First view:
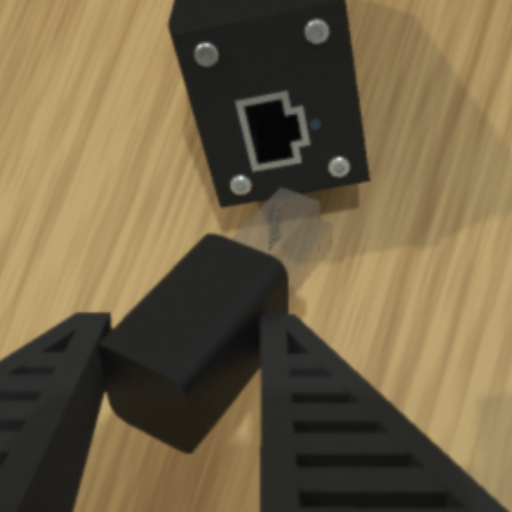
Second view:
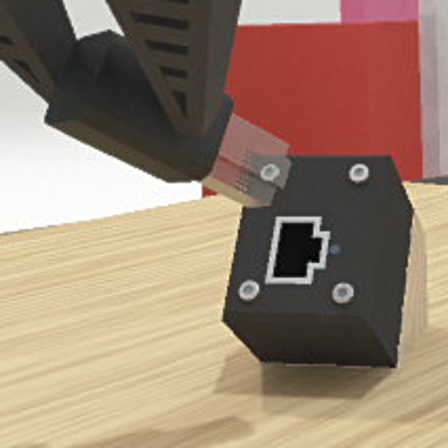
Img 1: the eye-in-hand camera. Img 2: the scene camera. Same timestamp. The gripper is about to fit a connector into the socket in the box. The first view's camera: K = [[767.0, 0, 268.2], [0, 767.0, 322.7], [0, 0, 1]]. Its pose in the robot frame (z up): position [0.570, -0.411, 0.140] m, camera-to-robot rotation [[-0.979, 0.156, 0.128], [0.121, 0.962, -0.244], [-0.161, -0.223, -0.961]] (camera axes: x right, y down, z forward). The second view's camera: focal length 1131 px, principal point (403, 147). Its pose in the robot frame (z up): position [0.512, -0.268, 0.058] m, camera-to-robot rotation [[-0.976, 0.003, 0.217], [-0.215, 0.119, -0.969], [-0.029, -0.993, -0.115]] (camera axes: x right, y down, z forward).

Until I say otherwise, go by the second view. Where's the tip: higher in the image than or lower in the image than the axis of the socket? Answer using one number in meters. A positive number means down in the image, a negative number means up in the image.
0.0005
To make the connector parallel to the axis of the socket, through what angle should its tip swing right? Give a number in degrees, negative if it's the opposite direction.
-32
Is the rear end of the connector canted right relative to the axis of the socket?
no
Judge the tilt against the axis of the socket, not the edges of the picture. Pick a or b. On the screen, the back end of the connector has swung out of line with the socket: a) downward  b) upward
b
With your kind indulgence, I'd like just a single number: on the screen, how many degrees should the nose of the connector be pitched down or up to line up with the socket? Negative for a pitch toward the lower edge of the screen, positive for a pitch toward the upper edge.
+3°
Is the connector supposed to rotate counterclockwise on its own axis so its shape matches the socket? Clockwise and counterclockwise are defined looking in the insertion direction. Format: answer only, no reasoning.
yes
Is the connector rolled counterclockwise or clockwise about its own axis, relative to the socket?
clockwise
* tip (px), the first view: (300, 223)
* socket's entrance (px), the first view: (269, 132)
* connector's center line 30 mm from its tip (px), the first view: (186, 354)
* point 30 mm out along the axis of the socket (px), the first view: (270, 222)
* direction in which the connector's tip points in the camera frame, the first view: [0.51, -0.64, 0.57]
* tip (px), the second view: (269, 176)
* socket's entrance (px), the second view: (293, 249)
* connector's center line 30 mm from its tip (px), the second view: (126, 102)
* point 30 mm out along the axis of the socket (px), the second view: (246, 180)
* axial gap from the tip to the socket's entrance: 0.0317 m
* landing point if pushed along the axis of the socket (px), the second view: (316, 249)
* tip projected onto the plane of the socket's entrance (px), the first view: (294, 127)
